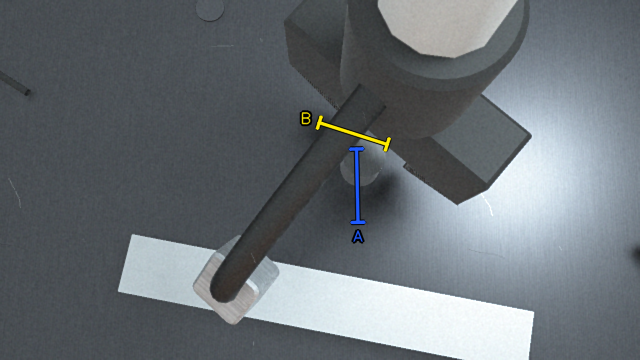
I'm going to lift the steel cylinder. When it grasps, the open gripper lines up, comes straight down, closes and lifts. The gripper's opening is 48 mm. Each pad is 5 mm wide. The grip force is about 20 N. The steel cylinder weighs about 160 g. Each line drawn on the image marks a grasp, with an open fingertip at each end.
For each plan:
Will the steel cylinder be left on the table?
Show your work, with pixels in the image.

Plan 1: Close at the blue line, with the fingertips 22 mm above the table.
Open fingertips: (356, 148) and (358, 222)
Way in: a finger hits the steel cylinder at (361, 143).
Answer: Yes.
